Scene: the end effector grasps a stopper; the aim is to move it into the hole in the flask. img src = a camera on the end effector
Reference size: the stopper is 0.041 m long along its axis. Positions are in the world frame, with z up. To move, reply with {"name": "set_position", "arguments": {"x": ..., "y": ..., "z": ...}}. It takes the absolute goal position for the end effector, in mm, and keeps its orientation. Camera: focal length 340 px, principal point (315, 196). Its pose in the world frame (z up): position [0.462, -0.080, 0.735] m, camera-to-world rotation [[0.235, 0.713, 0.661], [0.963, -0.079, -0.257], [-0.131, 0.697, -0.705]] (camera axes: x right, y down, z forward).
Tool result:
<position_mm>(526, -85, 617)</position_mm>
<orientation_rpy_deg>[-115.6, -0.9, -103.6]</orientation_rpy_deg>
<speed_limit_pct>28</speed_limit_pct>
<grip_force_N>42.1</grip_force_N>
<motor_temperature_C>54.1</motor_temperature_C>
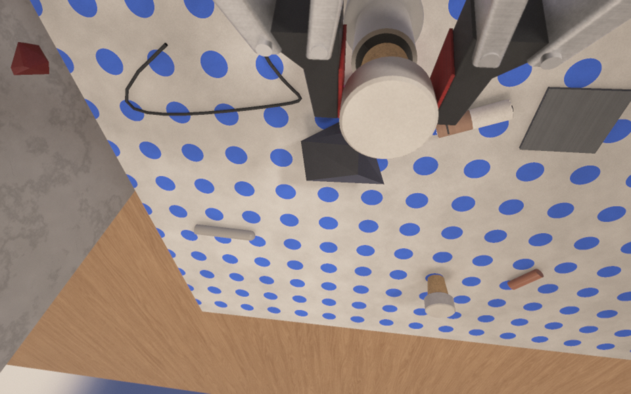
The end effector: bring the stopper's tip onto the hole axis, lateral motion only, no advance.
{"name": "set_position", "arguments": {"x": 526, "y": -85, "z": 617}}
